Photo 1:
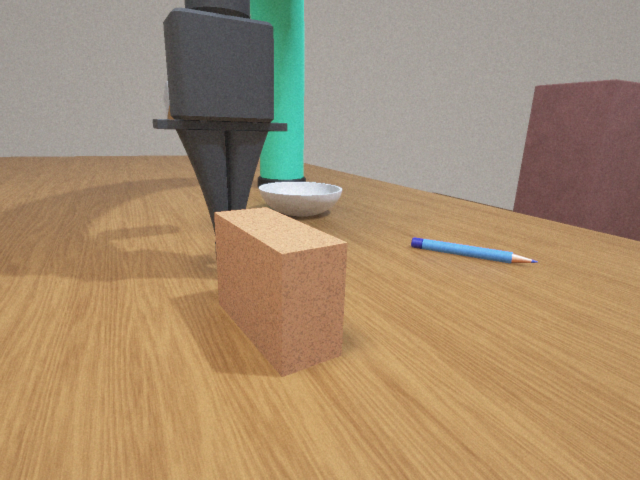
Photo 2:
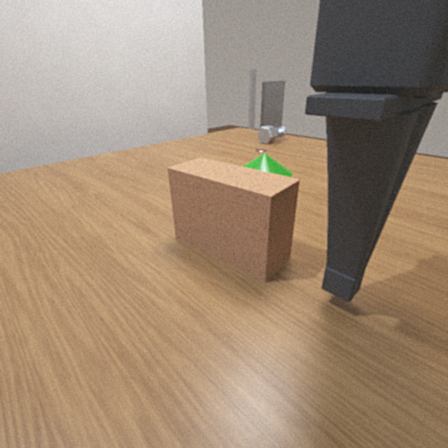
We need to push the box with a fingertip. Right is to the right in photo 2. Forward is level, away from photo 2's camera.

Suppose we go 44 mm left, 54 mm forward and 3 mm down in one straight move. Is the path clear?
No
